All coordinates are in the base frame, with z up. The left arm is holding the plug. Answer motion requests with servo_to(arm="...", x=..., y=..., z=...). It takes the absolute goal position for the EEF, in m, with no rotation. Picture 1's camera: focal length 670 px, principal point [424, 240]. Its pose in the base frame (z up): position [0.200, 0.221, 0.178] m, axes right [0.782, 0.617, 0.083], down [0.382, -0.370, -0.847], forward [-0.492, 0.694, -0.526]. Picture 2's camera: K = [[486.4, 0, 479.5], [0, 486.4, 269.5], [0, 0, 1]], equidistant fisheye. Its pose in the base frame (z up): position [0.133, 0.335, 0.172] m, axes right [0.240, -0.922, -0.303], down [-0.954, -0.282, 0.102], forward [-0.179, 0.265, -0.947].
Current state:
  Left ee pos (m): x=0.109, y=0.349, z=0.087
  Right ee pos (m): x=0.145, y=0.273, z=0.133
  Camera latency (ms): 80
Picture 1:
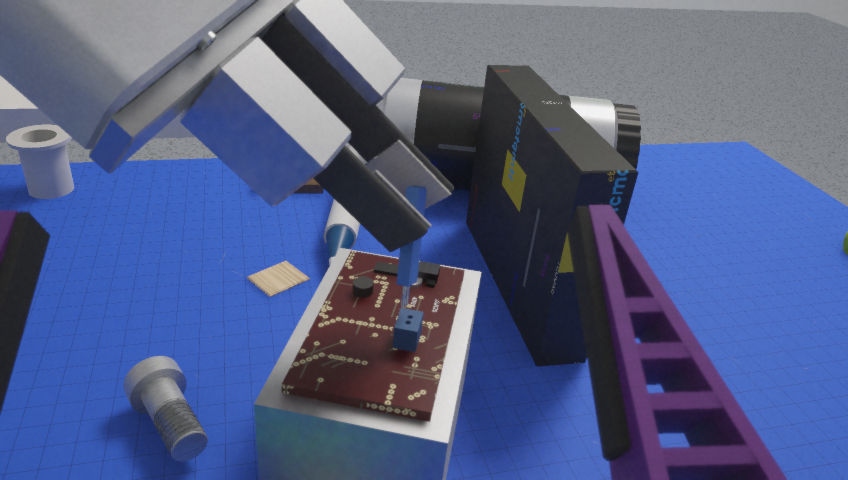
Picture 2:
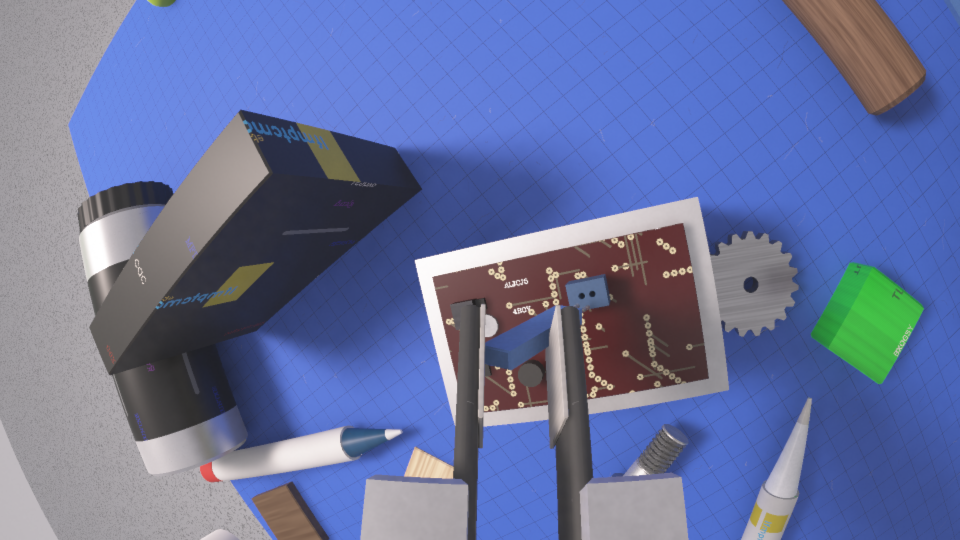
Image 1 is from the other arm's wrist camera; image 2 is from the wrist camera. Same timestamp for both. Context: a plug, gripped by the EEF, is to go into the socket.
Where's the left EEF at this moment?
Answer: x=0.109, y=0.349, z=0.087
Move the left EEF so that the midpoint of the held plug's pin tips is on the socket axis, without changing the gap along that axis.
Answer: servo_to(arm="left", x=0.111, y=0.349, z=0.087)
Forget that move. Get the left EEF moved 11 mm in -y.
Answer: servo_to(arm="left", x=0.109, y=0.338, z=0.087)
